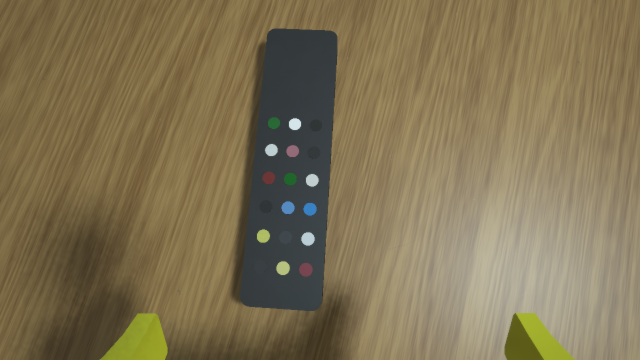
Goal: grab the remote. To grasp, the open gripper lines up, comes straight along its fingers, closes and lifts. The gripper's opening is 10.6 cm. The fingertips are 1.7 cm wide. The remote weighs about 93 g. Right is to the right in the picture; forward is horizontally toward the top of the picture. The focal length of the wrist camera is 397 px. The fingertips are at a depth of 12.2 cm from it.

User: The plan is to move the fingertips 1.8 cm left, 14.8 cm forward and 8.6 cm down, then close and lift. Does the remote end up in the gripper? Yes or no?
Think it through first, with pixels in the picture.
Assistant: Open fingertips: [213, 51] and [389, 47]
Their height above the table: 1.5 cm
Way in: clear.
The fingers overlap it by 1.0 cm from their tips.
Width at the pads: 4.3 cm
Once gripped, the pads press on it about 5° from head-on.
Weight: about 93 g
Center of mass: [293, 162]
The pads can hold that.
Answer: Yes
